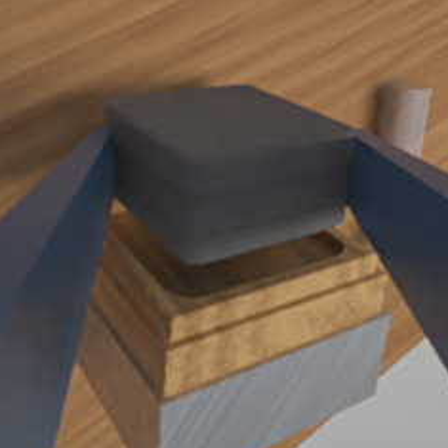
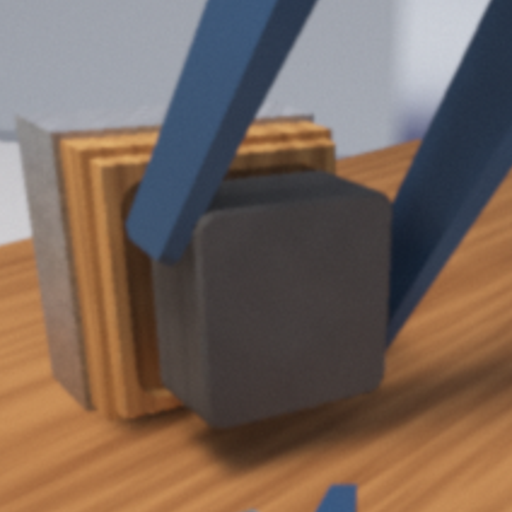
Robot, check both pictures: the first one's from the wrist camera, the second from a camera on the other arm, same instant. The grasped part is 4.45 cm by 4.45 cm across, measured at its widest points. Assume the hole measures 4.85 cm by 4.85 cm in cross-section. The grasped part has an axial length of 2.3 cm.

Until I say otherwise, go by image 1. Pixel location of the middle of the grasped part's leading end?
(218, 204)
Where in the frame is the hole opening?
(214, 226)
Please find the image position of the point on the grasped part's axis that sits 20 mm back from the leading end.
(224, 125)
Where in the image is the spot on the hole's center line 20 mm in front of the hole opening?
(219, 151)
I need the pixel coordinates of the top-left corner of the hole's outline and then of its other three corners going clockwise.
(86, 205), (237, 175), (356, 249), (178, 304)
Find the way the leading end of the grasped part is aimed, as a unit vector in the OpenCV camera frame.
[-0.04, 0.94, 0.33]
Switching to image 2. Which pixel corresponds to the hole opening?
(231, 281)
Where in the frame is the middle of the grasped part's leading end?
(247, 281)
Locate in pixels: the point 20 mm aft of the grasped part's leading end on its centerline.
(294, 308)
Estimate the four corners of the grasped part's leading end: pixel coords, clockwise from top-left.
(148, 192), (330, 172), (328, 354), (164, 390)
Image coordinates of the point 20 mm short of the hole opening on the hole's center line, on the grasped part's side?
(275, 307)
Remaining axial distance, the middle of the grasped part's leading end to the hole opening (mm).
7.1 mm
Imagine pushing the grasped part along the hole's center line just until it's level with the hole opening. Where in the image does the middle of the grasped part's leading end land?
(232, 273)
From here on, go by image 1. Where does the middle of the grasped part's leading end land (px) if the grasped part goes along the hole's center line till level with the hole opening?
(216, 230)
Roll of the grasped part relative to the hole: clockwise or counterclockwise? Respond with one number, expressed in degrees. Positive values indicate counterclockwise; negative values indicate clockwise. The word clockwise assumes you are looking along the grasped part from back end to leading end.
0
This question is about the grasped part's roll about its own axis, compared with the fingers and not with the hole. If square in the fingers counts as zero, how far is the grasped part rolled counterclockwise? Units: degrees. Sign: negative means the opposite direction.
30
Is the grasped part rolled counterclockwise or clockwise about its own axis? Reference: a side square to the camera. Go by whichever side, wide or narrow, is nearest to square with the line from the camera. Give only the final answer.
Counterclockwise
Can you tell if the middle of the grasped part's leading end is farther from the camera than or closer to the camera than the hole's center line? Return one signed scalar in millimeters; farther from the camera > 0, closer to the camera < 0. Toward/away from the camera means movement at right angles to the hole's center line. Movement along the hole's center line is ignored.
-1.8
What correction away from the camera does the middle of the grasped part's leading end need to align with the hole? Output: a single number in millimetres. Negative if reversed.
1.8
